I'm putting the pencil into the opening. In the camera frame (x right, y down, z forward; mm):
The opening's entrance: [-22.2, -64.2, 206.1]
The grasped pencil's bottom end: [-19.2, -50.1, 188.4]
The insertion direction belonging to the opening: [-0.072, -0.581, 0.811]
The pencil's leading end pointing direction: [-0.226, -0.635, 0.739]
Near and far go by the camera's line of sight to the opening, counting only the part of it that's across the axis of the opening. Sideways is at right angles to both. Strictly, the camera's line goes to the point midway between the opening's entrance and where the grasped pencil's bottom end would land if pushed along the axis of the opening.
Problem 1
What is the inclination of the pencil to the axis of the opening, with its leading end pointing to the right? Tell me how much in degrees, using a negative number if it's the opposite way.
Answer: -9
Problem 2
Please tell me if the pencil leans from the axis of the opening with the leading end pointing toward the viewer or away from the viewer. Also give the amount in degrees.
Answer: toward, 4°
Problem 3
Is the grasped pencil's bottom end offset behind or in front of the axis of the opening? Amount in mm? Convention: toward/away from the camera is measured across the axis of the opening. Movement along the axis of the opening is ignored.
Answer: behind, 1.0 mm
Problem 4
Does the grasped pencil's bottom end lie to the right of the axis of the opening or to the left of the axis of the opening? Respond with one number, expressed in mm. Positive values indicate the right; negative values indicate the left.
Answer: 1.5
